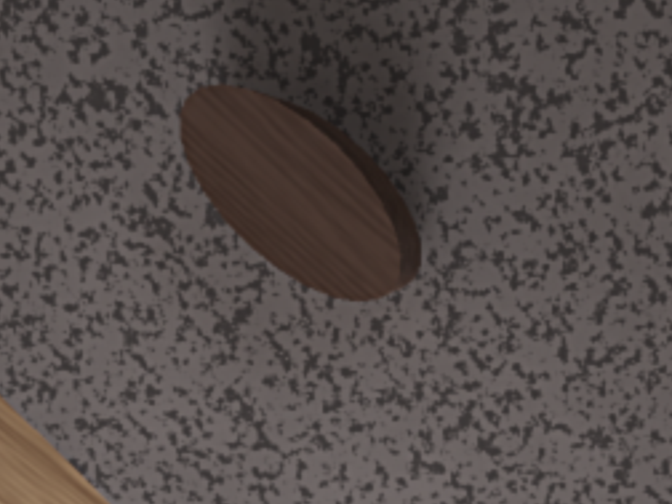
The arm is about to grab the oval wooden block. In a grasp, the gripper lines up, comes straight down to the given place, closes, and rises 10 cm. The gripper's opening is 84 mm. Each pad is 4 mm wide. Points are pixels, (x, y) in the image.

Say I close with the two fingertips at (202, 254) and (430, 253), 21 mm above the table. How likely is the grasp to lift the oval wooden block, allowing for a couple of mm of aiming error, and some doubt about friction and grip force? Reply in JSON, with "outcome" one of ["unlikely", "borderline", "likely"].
{"outcome": "borderline"}
